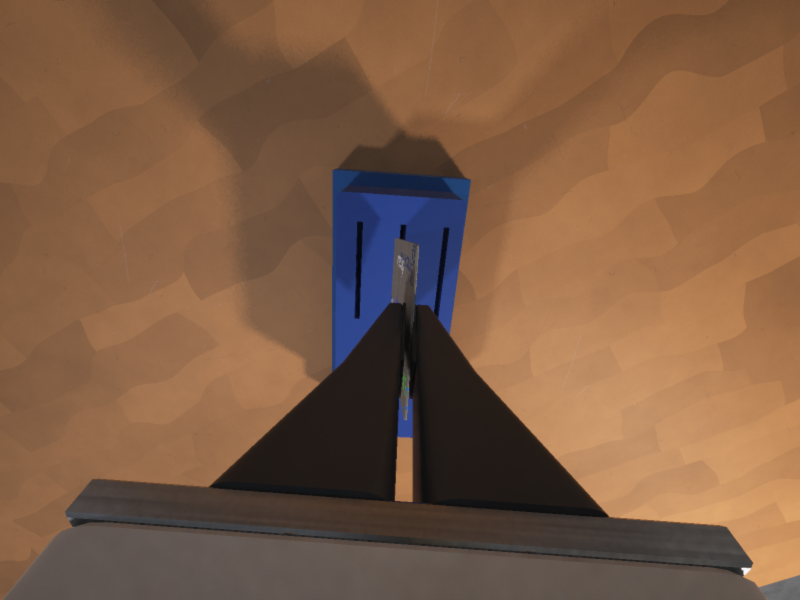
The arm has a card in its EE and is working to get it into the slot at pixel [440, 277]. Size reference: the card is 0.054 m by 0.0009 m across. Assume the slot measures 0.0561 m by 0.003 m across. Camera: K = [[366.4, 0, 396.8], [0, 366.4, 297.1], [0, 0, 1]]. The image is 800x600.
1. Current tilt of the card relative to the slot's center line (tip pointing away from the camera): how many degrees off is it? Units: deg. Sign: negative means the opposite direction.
+10
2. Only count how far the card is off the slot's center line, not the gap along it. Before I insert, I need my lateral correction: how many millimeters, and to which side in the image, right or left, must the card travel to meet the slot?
27 mm, right
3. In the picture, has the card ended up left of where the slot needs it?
Yes
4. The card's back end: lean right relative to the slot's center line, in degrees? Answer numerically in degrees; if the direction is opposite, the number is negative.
+6
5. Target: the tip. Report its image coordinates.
[392, 289]
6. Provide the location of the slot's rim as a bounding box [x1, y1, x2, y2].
[432, 227, 449, 323]
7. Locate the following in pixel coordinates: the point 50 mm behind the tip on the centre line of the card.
[400, 310]
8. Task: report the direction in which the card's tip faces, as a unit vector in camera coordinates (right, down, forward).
[-0.08, -0.18, 0.98]
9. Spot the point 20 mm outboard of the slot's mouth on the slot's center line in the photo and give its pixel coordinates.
[445, 290]
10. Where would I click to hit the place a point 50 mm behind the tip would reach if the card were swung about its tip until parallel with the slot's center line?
[391, 333]
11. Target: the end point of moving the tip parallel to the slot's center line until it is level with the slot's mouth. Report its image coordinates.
[392, 281]
